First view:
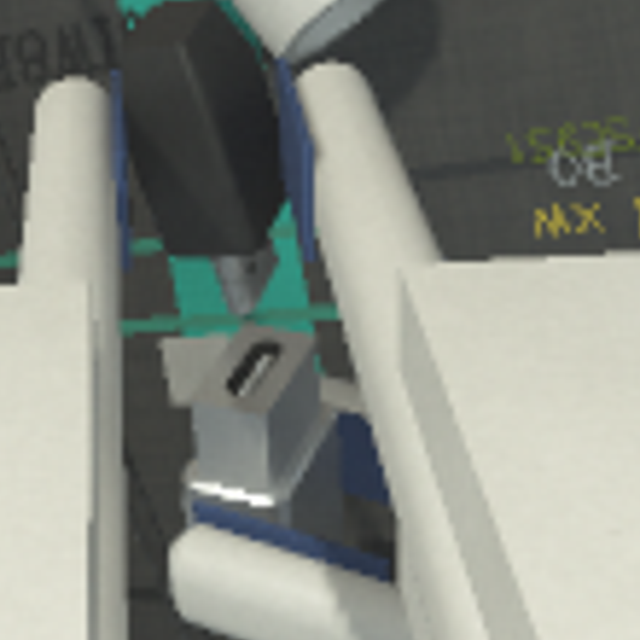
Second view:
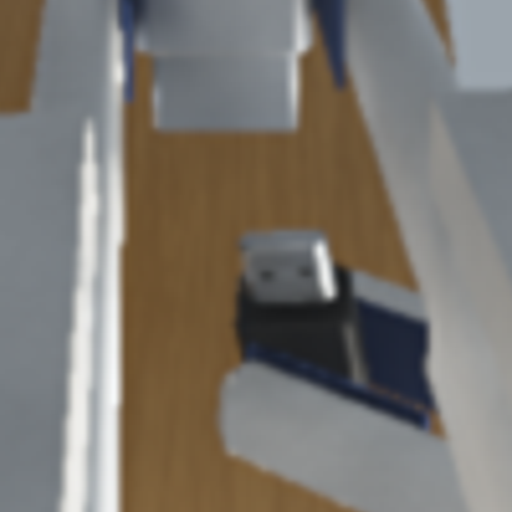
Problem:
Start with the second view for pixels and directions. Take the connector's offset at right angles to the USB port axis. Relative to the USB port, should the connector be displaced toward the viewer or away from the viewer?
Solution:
Away from the viewer
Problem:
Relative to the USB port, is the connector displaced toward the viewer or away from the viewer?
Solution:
Toward the viewer
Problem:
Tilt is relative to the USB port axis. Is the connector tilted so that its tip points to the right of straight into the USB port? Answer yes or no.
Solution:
no
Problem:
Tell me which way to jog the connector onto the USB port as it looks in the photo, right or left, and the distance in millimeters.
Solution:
Left, 5 millimeters
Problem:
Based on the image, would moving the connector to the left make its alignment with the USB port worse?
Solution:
No
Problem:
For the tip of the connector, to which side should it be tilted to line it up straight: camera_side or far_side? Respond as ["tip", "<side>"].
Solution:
["tip", "far_side"]
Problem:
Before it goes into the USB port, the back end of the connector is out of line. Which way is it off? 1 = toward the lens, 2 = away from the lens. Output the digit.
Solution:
2
